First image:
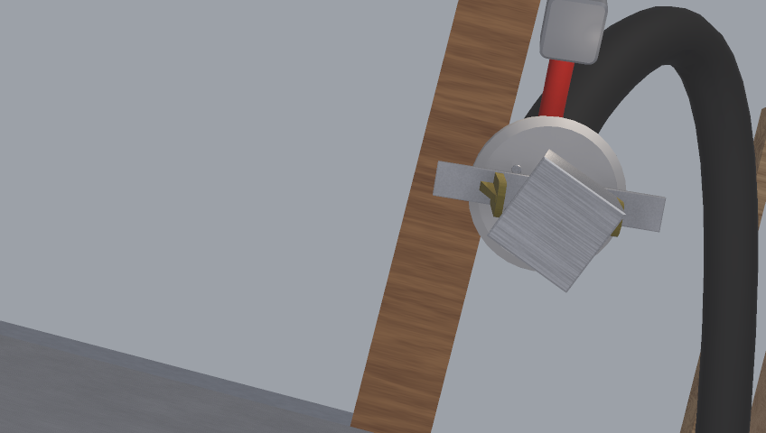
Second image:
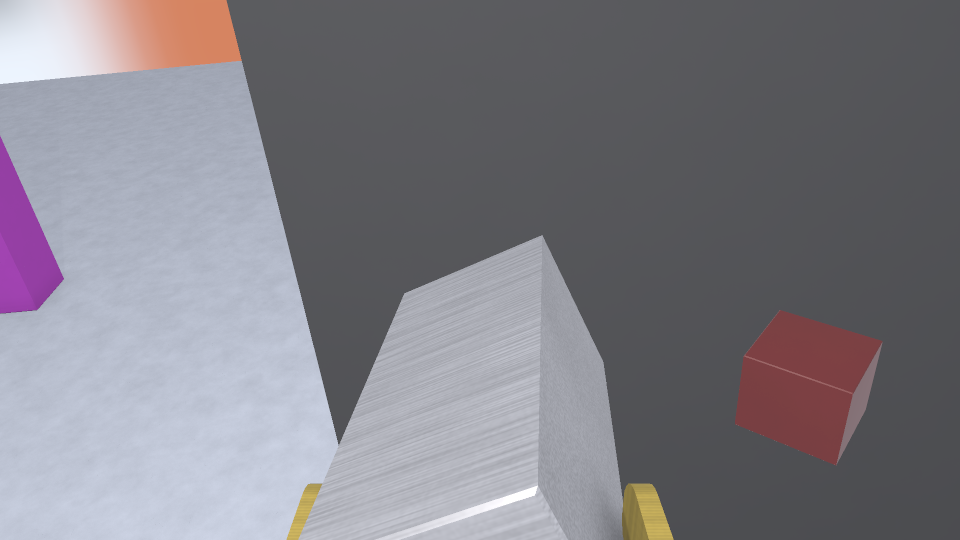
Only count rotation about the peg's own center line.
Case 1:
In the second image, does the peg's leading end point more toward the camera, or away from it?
away
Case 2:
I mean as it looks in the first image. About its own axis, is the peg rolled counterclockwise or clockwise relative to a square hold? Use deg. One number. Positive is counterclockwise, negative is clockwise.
-26.2
